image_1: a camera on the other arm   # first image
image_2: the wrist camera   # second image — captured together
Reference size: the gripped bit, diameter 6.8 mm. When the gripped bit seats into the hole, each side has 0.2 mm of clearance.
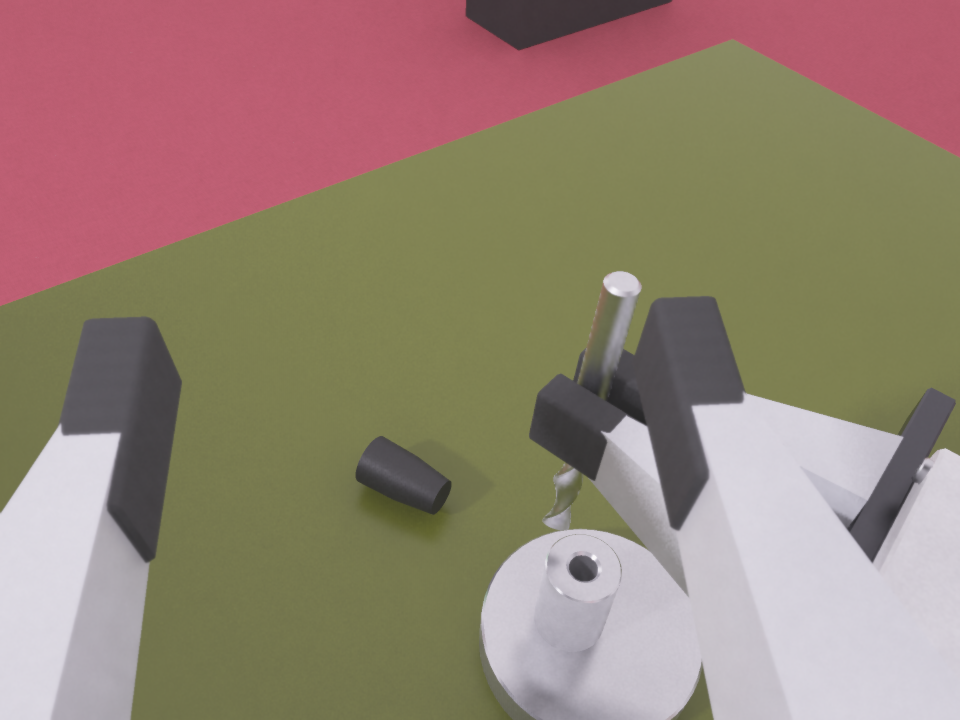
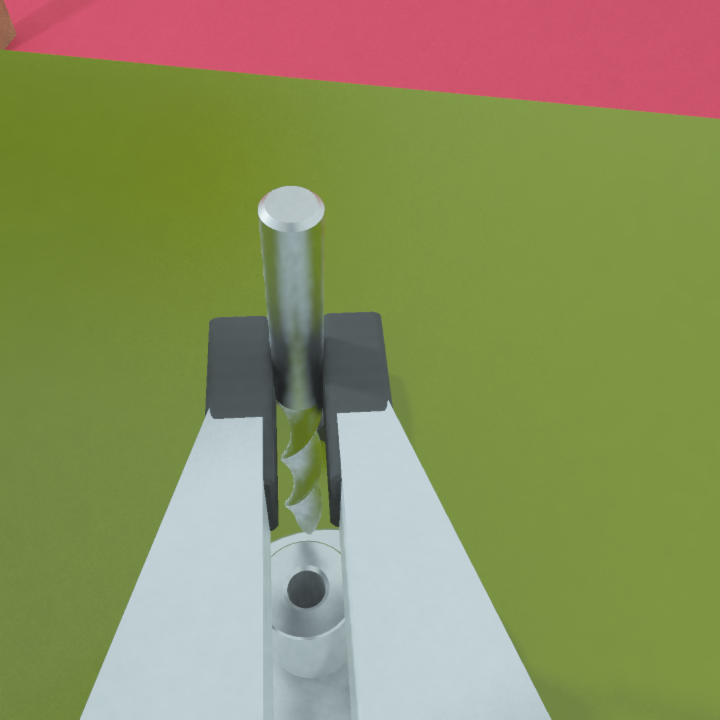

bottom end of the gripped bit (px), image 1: (555, 523)
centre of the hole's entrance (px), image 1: (583, 566)
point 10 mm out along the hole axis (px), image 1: (590, 545)
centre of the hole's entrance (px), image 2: (306, 587)
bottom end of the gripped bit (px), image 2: (304, 518)
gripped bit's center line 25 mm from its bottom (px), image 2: (301, 453)
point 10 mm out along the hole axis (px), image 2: (303, 567)
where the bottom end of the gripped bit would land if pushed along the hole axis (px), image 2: (306, 536)
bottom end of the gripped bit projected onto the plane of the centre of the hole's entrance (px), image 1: (551, 541)

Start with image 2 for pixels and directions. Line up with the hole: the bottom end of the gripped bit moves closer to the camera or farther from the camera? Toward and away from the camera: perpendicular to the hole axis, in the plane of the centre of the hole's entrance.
closer

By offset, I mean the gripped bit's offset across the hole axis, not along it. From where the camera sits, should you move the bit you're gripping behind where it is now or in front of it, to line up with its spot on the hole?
In front

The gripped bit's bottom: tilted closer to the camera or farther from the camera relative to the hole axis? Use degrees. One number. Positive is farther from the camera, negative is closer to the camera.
1

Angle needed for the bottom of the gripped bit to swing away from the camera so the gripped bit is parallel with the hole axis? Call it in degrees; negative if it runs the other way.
-1

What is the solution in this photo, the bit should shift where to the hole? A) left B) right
A

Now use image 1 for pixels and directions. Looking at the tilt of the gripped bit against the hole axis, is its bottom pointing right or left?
left

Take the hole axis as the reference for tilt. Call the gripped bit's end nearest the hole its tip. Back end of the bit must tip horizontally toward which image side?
Left
